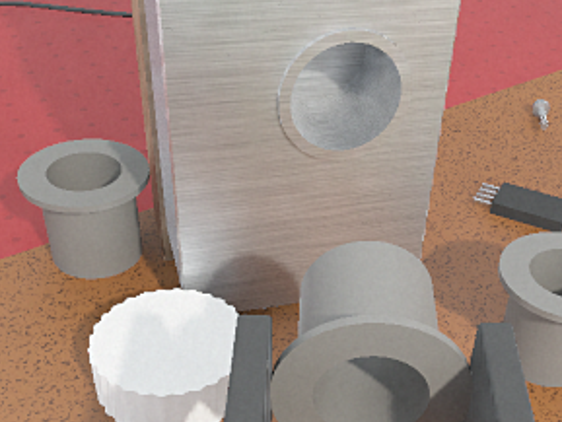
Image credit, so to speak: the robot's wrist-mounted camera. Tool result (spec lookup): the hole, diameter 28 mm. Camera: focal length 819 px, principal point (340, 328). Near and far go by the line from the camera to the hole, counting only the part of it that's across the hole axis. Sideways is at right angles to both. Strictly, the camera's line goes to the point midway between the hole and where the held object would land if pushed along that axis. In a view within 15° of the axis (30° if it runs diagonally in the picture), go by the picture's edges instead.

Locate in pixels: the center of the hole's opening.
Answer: (346, 98)
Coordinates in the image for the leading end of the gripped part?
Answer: (366, 293)
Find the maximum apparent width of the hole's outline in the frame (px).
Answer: 118 px
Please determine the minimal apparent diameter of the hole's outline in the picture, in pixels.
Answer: 100 px
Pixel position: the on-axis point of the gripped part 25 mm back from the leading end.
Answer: (370, 383)
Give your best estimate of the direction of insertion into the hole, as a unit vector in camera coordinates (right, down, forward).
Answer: [-0.29, -0.65, 0.70]
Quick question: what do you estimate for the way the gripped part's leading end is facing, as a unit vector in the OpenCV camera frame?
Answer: [-0.01, -0.68, 0.73]
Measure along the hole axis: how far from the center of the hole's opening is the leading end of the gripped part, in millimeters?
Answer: 53 mm
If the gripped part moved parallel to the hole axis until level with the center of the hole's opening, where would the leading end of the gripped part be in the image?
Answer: (300, 160)
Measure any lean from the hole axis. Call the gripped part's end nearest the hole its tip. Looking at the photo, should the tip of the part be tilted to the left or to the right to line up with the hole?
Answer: To the left.
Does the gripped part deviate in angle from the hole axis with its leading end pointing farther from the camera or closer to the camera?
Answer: farther
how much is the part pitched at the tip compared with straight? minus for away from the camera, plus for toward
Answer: -7°
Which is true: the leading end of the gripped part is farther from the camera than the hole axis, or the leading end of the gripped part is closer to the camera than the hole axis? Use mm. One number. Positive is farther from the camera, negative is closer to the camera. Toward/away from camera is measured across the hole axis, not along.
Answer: 9
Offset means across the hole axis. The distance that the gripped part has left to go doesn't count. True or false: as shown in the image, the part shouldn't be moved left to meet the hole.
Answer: True
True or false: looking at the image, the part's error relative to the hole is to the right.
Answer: False
